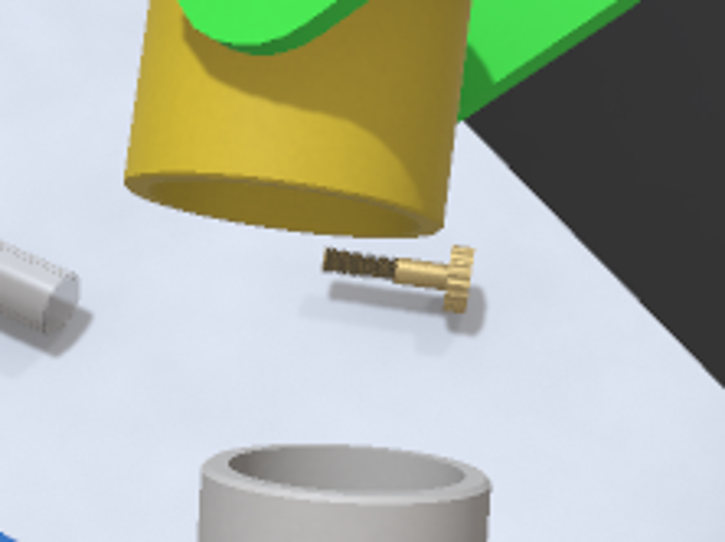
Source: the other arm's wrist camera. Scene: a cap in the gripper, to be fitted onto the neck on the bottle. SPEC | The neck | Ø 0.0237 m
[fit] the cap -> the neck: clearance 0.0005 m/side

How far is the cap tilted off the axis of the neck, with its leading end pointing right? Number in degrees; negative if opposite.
-4
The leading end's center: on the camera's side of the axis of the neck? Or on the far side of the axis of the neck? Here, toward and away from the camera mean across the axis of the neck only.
Far side
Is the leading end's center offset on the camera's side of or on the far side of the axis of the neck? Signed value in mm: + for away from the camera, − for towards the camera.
14.8
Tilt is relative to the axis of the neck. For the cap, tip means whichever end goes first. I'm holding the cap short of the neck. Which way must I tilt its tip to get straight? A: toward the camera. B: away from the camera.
B
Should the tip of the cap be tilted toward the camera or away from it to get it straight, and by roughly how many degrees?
Away from the camera, 10°
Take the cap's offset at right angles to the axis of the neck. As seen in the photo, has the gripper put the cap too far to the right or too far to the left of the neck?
It has put it too far to the left.
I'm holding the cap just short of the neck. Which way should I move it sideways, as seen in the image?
Right.
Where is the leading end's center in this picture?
[284, 209]
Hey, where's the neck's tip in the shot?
[347, 467]
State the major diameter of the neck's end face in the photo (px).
279
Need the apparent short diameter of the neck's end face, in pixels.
50
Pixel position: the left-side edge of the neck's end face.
[207, 460]
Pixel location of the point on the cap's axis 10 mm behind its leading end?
[298, 101]
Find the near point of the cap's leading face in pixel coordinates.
[283, 184]
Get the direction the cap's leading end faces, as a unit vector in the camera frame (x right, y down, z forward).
[-0.12, 0.99, -0.09]
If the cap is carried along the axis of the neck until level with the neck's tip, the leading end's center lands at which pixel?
[271, 434]
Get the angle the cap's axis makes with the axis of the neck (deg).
10
